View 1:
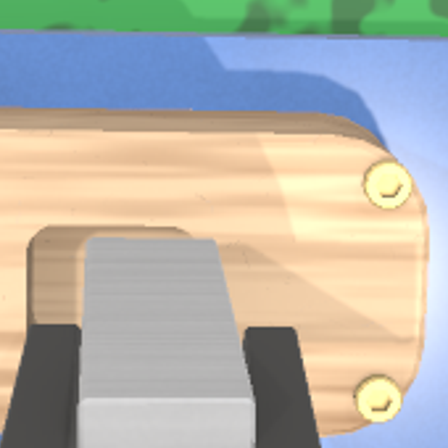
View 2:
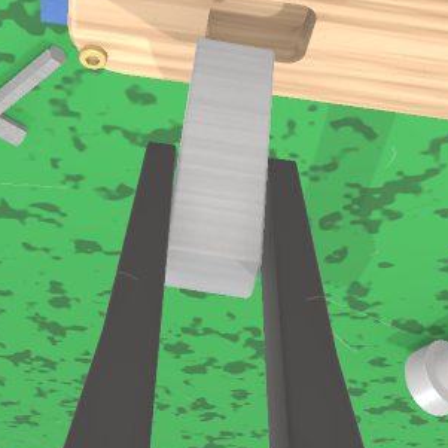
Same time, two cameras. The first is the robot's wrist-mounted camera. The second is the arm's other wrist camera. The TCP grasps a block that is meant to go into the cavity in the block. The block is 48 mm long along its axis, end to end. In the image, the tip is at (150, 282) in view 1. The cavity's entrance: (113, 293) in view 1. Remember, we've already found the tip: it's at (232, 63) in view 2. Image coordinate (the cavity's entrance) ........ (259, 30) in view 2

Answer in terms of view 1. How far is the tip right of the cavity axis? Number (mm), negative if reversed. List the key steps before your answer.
Tip at (150, 282), cavity at (113, 293)
Gap along the axis ≈ 6.9 mm
Pushed straight in, it lands at (151, 268)
Its miss has a component of 38.8 px right
Scale that way ≈ 8.52 px/mm
Offset = 38.8 / 8.52 = 4.6 mm
So: 4.6

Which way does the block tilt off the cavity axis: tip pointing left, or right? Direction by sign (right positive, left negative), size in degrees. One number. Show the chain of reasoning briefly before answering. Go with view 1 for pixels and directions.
Tip at (150, 282)
30 mm back along its center line: (159, 380)
If it were straight, that would be at (147, 357)
The difference has a component of 12.2 px right
At about 10.61 px/mm, that's 12.2 / 10.61 = 1.1 mm
Its tail end leans asin(1.1 / 30) = 2° that way, so its tip points left
So: -2

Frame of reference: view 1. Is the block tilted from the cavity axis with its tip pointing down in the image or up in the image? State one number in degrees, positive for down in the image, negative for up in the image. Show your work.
Tip at (150, 282)
30 mm back along its center line: (159, 380)
If it were straight, that would be at (147, 357)
The difference has a component of 23.2 px down in the image
At about 10.19 px/mm, that's 23.2 / 10.19 = 2.3 mm
Its tail end leans asin(2.3 / 30) = 4° that way, so its tip points up in the image
So: -4

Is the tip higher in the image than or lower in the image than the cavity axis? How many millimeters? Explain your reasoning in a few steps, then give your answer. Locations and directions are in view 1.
Tip at (150, 282), cavity at (113, 293)
Gap along the axis ≈ 6.9 mm
Pushed straight in, it lands at (151, 268)
Its miss has a component of 24.9 px up in the image
Scale that way ≈ 8.28 px/mm
Offset = 24.9 / 8.28 = 3.0 mm
So: 3.0 mm higher
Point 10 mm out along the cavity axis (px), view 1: (109, 315)
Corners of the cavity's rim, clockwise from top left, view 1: (25, 224), (201, 226), (198, 361), (26, 359)
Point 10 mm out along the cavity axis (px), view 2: (257, 68)
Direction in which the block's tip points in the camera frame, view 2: [0.08, -0.70, 0.71]
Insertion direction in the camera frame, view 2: [0.05, -0.76, 0.65]
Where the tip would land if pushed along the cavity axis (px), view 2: (234, 37)
